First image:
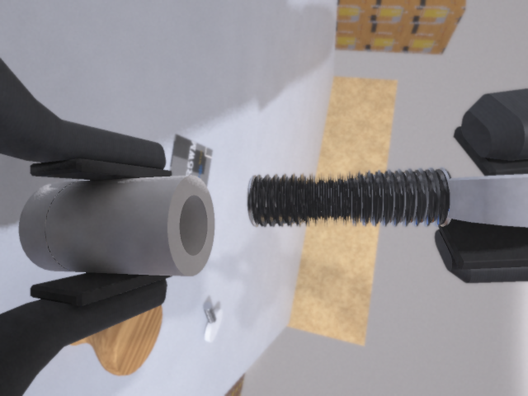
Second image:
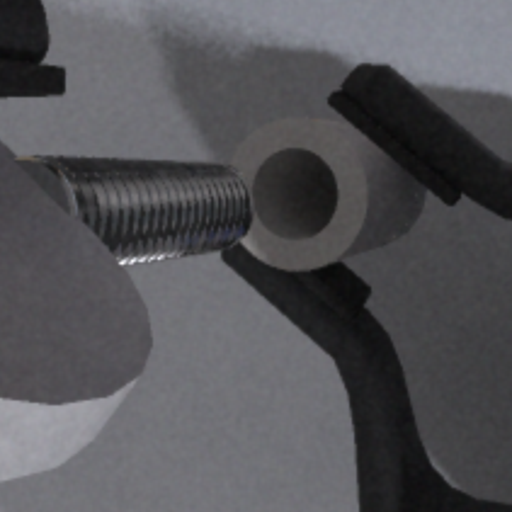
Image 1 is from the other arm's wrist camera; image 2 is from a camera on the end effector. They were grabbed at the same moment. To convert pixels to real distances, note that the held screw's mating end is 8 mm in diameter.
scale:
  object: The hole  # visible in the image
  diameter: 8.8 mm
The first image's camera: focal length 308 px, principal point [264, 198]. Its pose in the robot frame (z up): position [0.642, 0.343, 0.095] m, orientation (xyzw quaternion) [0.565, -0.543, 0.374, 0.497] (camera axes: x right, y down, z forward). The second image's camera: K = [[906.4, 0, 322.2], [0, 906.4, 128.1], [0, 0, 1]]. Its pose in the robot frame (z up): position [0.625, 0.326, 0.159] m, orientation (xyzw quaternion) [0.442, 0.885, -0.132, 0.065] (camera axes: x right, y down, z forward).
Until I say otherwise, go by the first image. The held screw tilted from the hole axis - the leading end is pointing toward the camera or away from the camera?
Toward
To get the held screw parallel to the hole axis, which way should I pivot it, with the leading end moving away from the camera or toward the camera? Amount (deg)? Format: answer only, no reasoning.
2° away
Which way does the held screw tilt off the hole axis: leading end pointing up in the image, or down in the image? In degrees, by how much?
0°
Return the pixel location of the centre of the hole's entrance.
[194, 225]
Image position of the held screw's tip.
[253, 201]
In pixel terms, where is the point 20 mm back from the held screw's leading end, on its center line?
[397, 197]
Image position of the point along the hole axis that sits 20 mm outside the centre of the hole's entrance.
[334, 224]
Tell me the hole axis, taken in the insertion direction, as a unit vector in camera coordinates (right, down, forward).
[-0.97, 0.03, 0.25]
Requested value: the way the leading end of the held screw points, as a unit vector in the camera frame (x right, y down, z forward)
[-0.98, 0.02, 0.21]
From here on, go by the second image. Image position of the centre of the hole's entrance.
[294, 194]
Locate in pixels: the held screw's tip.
[216, 206]
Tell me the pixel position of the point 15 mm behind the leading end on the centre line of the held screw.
[120, 212]
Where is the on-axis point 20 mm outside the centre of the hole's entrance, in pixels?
[196, 204]
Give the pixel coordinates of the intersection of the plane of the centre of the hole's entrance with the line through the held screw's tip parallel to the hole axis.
[254, 202]
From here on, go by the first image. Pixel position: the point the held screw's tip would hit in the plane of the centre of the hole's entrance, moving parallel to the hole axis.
[202, 202]
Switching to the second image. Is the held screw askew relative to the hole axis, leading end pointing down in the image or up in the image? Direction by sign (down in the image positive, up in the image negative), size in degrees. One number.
2
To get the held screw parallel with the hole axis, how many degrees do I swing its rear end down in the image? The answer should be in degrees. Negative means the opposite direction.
2
